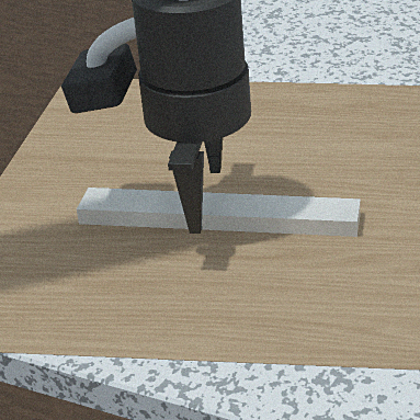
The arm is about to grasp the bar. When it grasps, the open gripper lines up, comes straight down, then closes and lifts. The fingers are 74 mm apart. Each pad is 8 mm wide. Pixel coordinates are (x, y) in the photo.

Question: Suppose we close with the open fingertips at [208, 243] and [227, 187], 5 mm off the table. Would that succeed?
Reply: Yes
